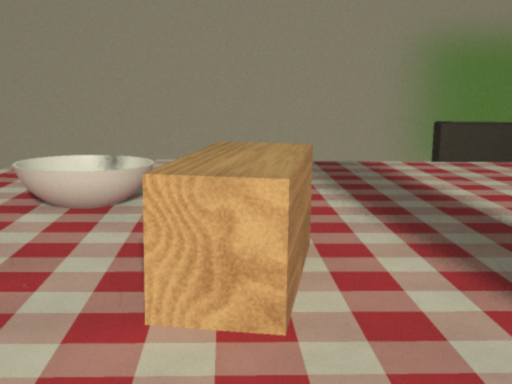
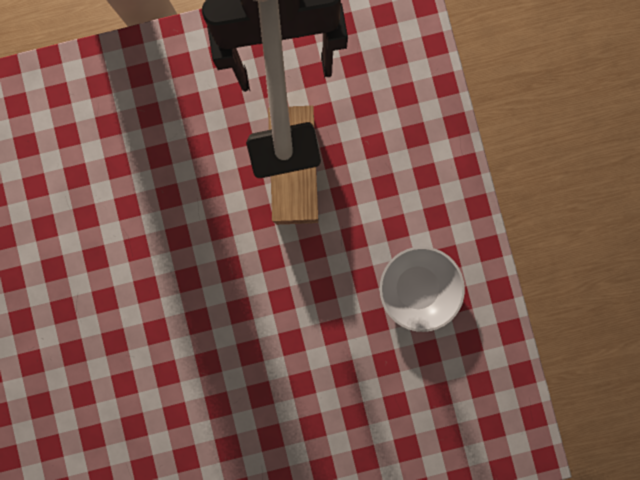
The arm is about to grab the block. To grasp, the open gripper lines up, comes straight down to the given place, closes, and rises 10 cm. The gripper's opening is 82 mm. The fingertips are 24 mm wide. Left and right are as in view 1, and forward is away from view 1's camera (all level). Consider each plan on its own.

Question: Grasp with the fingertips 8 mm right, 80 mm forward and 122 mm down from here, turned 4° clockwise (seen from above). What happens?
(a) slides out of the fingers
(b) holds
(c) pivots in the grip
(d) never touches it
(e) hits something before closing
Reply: b

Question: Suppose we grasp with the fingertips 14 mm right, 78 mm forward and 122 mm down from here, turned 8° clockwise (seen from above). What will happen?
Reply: It's held firmly, and lifts cleanly.

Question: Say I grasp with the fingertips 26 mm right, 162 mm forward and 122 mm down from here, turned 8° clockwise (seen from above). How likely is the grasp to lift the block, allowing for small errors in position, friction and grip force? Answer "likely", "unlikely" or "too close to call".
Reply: unlikely

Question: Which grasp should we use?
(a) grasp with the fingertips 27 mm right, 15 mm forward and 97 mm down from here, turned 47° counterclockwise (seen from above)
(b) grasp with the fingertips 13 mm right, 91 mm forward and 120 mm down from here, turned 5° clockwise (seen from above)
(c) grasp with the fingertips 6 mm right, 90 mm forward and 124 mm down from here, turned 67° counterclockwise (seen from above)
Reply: (b)

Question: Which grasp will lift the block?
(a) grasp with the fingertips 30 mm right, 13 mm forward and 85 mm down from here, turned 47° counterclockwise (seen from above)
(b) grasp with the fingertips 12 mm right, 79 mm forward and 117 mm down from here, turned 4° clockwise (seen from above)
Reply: (b)

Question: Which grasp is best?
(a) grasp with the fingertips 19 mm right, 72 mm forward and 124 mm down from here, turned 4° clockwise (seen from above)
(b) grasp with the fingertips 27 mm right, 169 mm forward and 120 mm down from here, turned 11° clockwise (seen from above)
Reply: (a)

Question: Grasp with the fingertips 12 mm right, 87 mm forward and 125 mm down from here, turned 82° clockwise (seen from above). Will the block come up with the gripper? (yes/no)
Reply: no

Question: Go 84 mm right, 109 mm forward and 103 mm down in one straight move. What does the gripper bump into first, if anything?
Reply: The block

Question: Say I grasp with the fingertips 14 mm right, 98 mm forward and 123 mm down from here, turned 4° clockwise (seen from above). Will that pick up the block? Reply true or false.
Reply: true
